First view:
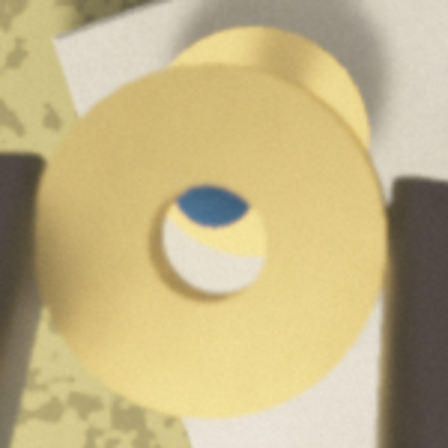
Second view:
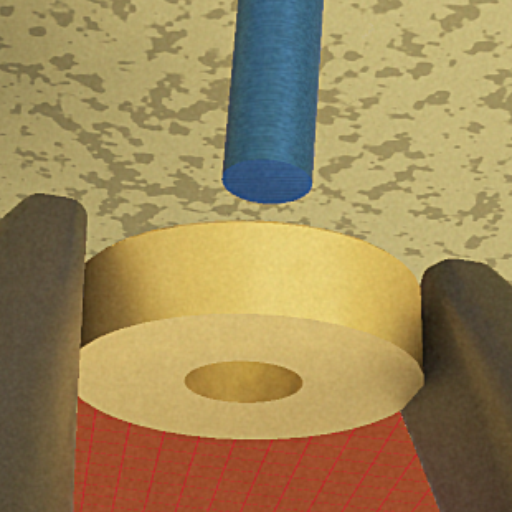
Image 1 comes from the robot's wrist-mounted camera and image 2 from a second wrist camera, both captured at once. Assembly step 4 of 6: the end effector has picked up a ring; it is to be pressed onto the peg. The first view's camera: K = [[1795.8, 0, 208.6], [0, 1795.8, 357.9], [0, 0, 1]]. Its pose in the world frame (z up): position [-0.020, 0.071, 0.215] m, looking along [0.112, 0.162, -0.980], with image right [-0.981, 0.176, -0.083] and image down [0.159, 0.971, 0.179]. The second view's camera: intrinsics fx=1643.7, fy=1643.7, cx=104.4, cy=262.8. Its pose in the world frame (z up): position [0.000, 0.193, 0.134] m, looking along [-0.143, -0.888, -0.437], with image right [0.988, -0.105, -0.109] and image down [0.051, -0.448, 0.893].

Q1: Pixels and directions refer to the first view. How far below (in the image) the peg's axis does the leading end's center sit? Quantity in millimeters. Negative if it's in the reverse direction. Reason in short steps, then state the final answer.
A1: Leading end at (220, 235), peg at (214, 185)
Gap along the axis ≈ 11.2 mm
Pushed straight on, it lands at (230, 220)
Its miss has a component of 34.1 px down in the image
Scale that way ≈ 12.37 px/mm
Offset = 34.1 / 12.37 = 2.8 mm
So: 2.8
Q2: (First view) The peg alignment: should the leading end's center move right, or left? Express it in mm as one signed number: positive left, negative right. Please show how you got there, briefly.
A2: Leading end at (220, 235), peg at (214, 185)
Gap along the axis ≈ 11.2 mm
Pushed straight on, it lands at (230, 220)
Its miss has a component of 16.6 px right
Scale that way ≈ 12.34 px/mm
Offset = 16.6 / 12.34 = 1.3 mm
So: 1.3
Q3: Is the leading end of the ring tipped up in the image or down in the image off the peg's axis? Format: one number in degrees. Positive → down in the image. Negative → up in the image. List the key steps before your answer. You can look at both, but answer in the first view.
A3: Leading end at (220, 235)
10 mm back along its center line: (199, 248)
If it were straight, that would be at (209, 251)
The difference has a component of 3.2 px up in the image
At about 14.34 px/mm, that's 3.2 / 14.34 = 0.2 mm
Its back end leans asin(0.2 / 10) = 1° that way, so its leading end points down in the image
So: 1
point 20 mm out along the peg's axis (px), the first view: (191, 210)
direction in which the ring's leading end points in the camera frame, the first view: [0.15, -0.16, 0.98]
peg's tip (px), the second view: (266, 182)
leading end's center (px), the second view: (244, 294)
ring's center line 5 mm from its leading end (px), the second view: (243, 358)
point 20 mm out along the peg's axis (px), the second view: (248, 422)
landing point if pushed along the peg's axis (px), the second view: (255, 162)
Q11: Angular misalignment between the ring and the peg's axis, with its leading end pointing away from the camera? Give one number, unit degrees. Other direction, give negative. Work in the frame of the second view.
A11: -2
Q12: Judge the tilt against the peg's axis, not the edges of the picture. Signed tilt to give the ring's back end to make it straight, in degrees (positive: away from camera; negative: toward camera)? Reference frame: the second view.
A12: -2°
